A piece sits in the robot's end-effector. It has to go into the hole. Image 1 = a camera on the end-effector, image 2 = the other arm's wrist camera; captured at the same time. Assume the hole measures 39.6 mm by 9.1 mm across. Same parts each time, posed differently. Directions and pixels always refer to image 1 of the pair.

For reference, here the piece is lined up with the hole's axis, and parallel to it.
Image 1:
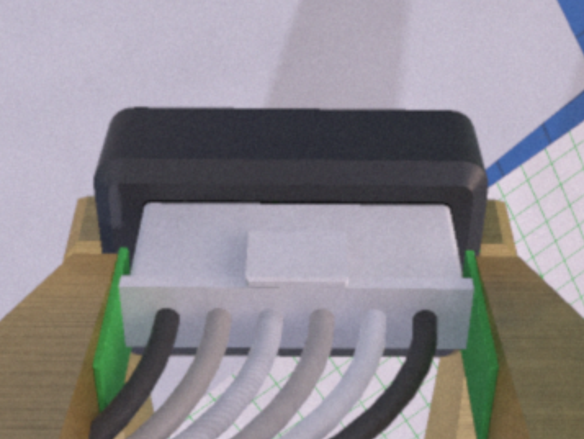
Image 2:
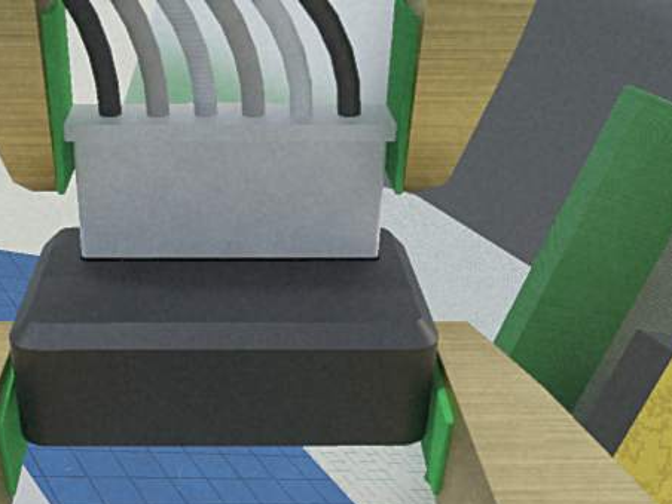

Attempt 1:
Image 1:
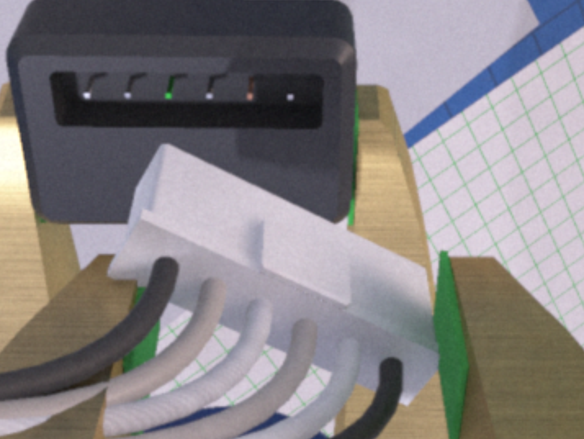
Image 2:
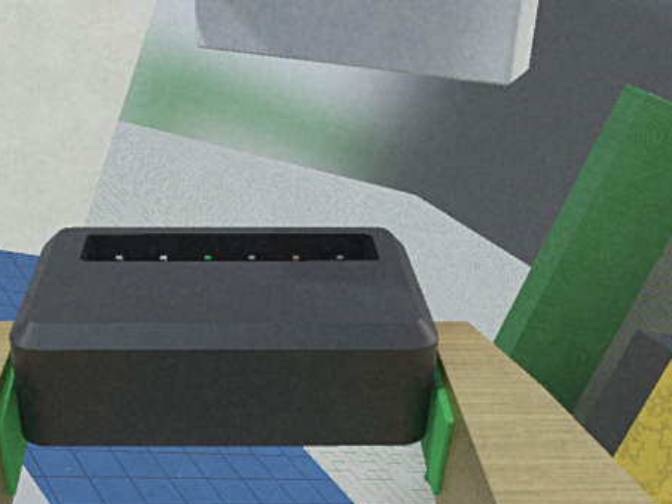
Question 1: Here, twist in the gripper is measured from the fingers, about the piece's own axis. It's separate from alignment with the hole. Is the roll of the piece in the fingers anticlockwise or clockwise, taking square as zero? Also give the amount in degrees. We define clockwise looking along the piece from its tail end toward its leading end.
Clockwise, 29°

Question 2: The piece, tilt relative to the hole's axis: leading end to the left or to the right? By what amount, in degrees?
0°

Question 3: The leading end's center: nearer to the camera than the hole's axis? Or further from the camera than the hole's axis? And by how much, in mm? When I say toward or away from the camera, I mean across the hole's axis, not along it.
Further, 3 mm
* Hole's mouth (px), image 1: (188, 100)
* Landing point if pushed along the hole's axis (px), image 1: (287, 129)
